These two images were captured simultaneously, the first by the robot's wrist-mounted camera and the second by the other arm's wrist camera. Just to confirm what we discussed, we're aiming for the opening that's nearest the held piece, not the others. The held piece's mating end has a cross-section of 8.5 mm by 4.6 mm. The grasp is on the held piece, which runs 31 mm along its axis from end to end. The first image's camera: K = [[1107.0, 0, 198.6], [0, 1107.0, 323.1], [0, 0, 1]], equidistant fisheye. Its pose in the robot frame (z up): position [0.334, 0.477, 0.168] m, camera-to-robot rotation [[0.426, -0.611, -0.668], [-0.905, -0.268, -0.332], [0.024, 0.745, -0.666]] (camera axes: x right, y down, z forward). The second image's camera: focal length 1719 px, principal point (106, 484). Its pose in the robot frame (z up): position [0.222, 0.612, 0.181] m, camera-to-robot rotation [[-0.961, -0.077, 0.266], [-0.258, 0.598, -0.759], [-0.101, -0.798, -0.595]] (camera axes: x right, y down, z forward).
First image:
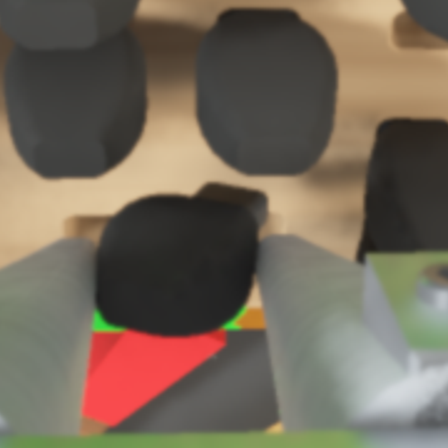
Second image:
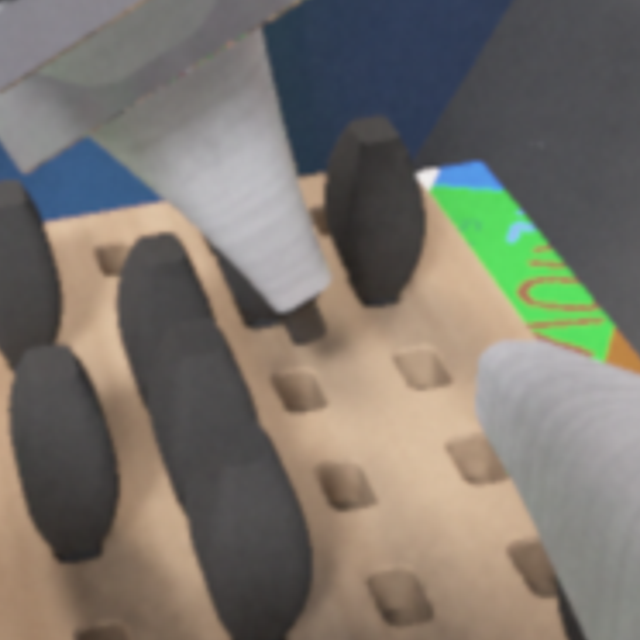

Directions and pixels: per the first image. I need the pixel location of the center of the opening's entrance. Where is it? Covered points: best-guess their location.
(253, 137)
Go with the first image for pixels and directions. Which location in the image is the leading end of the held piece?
(235, 202)
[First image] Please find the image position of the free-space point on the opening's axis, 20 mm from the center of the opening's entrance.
(264, 245)
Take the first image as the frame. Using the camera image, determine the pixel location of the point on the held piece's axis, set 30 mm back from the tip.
(136, 305)
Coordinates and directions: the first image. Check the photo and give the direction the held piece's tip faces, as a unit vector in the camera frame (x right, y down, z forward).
[0.35, -0.42, 0.84]
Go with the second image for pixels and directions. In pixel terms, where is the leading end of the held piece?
(302, 316)
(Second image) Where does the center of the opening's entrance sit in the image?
(299, 389)
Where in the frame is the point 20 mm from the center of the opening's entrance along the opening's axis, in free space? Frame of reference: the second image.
(294, 252)
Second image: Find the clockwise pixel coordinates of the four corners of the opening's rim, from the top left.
(269, 374), (311, 366), (331, 405), (288, 413)
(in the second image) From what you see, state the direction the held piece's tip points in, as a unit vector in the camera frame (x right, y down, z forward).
[0.36, 0.42, 0.84]
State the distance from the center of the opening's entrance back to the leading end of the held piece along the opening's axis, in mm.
12.6 mm
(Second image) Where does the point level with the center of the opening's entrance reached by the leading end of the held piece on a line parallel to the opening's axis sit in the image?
(305, 402)
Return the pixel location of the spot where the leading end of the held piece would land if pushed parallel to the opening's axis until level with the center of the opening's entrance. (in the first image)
(231, 137)
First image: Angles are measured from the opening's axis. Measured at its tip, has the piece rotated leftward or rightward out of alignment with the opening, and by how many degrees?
Rightward, 20°
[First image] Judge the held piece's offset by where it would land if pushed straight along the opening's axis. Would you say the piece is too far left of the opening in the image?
Yes
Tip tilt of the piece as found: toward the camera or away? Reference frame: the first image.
As found, the tip is tilted 23° away from the camera.
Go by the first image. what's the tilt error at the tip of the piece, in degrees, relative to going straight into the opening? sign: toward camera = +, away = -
-23°
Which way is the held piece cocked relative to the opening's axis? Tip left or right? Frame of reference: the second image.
Right
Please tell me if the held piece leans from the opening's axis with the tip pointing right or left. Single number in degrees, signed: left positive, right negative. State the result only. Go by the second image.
-14
